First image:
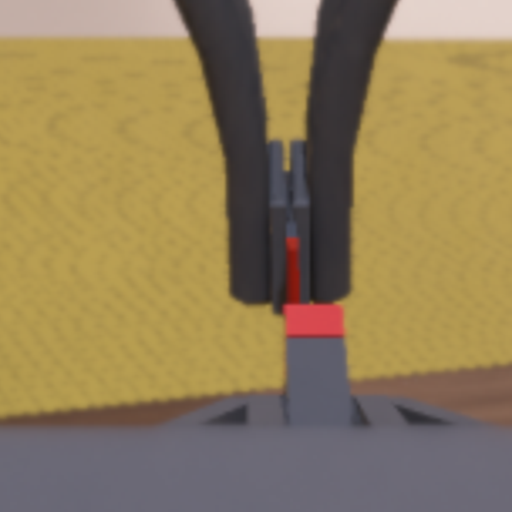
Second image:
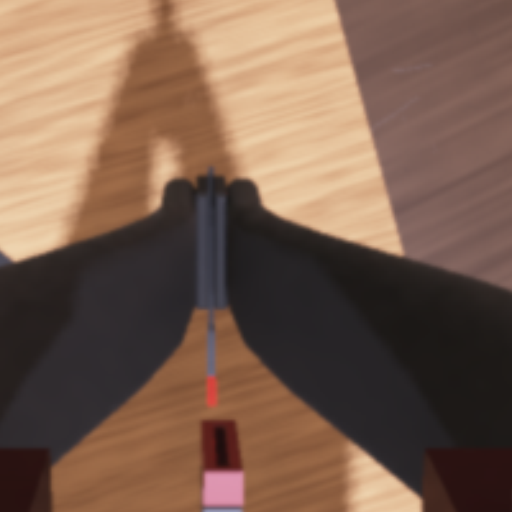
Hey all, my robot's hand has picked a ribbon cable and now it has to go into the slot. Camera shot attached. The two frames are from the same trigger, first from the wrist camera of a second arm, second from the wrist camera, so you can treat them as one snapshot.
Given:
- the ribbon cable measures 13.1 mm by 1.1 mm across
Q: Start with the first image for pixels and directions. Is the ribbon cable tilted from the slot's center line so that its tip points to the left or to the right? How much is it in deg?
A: right, 1°
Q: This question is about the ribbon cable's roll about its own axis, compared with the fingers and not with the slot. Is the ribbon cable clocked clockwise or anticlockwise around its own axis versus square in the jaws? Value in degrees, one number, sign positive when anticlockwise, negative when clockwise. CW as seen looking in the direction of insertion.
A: 0
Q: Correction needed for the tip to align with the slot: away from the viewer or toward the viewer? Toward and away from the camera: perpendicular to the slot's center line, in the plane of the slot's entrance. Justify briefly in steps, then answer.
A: The first image: tip at (294,313), slot at (311,381)
The second image: tip at (211,398), slot at (220,444)
Let g be the gap along the axis, d the offset away from the first image's camera, and s the offset to the right in the first image
s ≈ -1.4 mm
In the first image it looks 6.8 mm out along the axis: 0.58 g - 0.82 d - 0.01 s = 6.8
In the second image it looks 6.3 mm out along the axis: 0.91 g + 0.42 d = 6.3
Solving: g = 8.1 mm, d = -2.5 mm
=> away
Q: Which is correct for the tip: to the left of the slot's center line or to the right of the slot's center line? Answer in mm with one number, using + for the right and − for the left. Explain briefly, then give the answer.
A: Tip at (294,313), slot at (311,381)
Gap along the axis ≈ 8.1 mm
Pushed straight in, it lands at (296,359)
Its miss has a component of 14.5 px to the left
Scale that way ≈ 10.58 px/mm
Offset = 14.5 / 10.58 = 1.4 mm
=> -1.4
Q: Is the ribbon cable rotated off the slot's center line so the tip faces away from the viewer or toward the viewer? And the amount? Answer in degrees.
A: toward, 14°
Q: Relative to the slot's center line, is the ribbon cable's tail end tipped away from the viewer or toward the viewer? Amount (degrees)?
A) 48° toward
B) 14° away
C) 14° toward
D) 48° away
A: B
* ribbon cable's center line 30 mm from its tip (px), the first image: (287,230)
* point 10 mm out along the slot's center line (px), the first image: (308,324)
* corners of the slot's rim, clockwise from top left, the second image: (213,424), (224,424), (229,465), (217,465)
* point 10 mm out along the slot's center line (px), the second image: (221,379)
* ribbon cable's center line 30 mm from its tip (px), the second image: (210,182)
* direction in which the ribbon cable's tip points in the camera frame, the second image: [0.00, 1.00, 0.02]
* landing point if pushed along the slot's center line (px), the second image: (210,452)
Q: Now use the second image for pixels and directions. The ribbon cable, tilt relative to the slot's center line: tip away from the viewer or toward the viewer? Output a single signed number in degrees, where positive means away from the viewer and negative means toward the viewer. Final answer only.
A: -14
